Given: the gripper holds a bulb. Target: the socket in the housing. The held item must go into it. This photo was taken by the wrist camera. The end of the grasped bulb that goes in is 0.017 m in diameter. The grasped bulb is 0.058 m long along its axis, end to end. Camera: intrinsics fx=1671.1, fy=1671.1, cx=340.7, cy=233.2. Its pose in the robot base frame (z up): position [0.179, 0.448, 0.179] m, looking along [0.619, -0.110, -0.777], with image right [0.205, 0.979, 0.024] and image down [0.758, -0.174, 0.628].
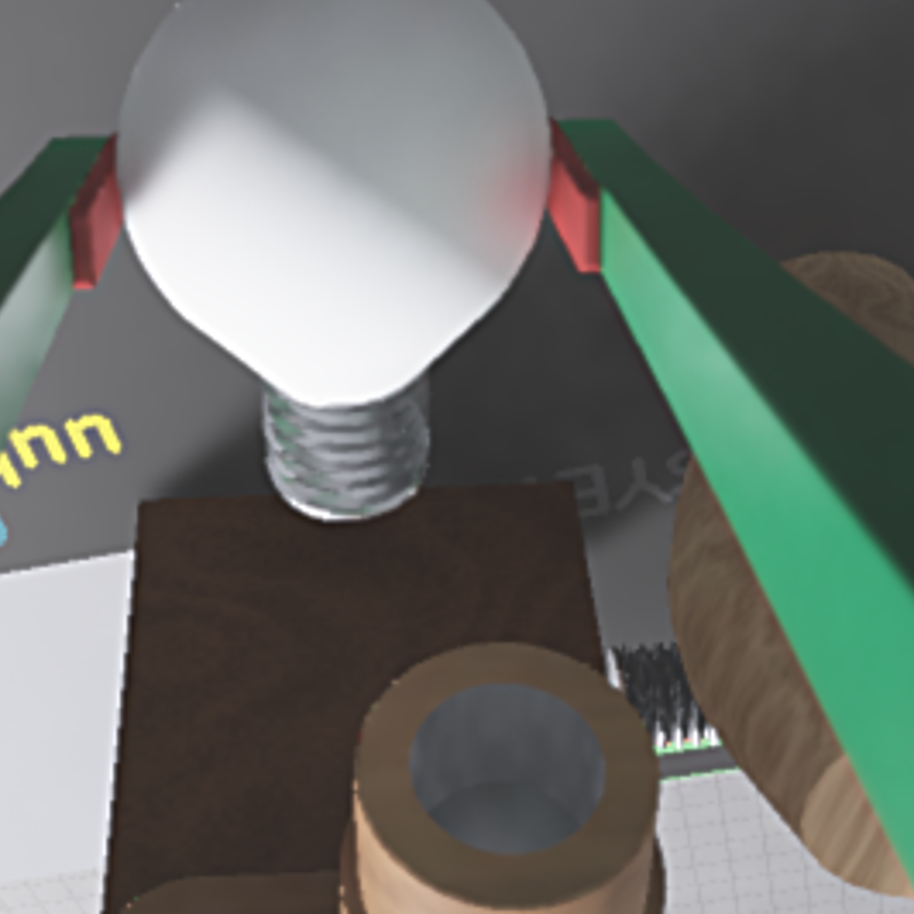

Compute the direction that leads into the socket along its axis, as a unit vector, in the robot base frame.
[0.99, -0.17, 0.00]
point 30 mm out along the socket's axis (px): [515, 555]
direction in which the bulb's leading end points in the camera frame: [0.04, 0.78, 0.63]
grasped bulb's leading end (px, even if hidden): [348, 461]
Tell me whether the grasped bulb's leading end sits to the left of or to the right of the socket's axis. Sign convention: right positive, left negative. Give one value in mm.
-15
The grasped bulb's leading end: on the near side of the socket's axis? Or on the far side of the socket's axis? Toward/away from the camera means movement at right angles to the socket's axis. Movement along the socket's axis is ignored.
far side
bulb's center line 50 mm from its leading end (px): [328, 52]
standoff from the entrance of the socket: 11 mm
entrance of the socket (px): [506, 764]
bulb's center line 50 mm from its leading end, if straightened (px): [328, 52]
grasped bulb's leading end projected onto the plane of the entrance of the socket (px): [352, 533]
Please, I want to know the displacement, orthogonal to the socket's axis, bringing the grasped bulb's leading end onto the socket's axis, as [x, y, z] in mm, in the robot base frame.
[2.3, 13.5, 29.0]
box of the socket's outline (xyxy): [409, 683, 604, 853]
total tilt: 0°
